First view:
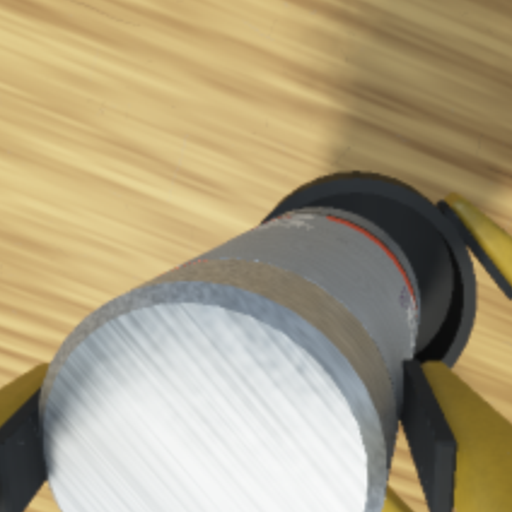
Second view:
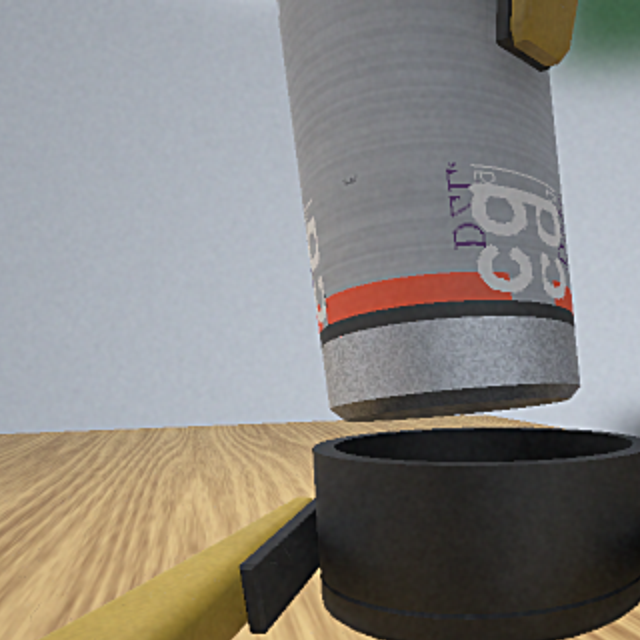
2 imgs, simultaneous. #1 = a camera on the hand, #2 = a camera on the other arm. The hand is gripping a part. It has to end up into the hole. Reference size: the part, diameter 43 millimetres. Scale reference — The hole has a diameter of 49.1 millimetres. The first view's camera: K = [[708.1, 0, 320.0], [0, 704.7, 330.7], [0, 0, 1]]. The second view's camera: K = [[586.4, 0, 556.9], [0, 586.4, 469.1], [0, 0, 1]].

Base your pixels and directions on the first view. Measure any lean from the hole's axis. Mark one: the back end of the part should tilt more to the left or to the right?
right
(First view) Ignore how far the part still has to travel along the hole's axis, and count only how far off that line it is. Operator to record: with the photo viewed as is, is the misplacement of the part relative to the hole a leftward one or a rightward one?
Leftward
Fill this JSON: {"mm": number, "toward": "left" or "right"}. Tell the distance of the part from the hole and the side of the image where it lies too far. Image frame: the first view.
{"mm": 7.2, "toward": "left"}
